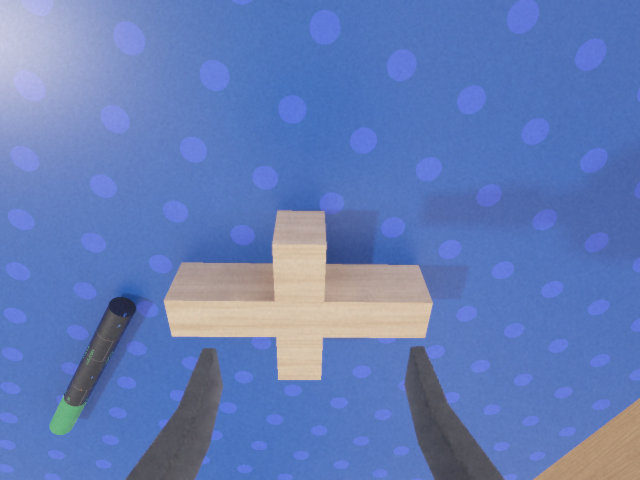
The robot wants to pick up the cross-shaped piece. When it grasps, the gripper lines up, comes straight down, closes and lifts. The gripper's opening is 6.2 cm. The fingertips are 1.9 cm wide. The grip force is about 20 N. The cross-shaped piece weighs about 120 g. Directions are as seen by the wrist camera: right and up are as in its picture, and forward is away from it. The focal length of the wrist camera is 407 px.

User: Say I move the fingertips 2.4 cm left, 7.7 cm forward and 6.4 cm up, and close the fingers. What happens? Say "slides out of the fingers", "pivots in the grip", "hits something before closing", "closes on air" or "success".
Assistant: closes on air
